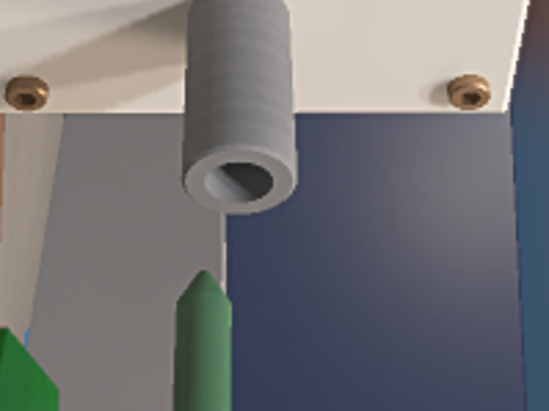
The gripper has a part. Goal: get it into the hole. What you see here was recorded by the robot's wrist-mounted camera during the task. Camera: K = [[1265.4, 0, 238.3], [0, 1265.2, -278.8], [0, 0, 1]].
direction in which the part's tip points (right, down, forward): [0.00, -0.60, 0.80]
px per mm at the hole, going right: 9.9
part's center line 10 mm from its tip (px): x=202, y=381
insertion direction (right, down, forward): [0.00, -0.59, 0.81]
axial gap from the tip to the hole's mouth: 0.010 m
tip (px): x=204, y=274
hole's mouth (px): x=239, y=182
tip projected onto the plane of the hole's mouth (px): x=206, y=182
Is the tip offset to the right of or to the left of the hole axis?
left
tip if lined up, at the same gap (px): x=239, y=274
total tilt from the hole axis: 0 degrees
